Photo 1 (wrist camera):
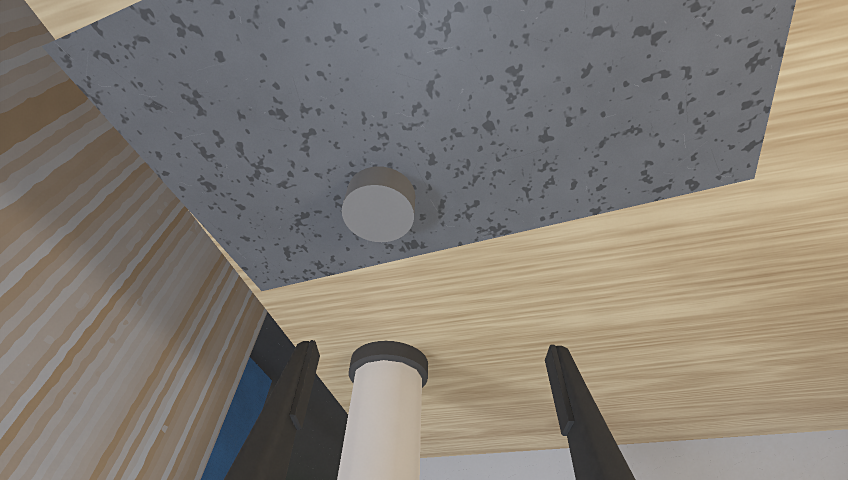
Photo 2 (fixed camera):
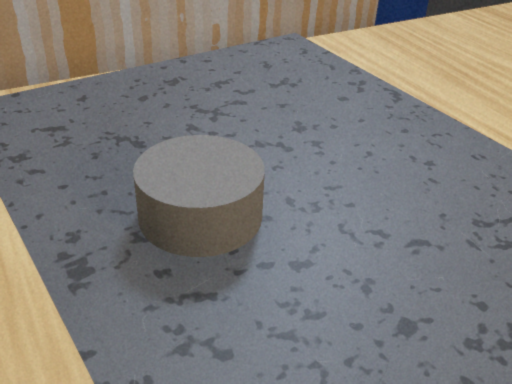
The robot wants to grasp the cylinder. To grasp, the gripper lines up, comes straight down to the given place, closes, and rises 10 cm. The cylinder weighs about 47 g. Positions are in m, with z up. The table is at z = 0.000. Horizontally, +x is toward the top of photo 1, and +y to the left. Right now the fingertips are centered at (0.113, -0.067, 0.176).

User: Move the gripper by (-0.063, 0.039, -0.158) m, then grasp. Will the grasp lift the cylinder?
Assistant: Yes.

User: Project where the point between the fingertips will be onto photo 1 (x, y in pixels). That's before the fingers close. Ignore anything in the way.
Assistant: (380, 212)

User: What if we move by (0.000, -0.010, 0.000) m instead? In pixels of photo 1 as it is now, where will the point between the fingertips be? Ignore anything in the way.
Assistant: (461, 350)

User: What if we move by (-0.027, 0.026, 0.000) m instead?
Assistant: (364, 387)

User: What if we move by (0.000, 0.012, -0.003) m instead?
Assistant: (396, 341)

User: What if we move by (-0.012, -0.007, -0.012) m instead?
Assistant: (450, 341)
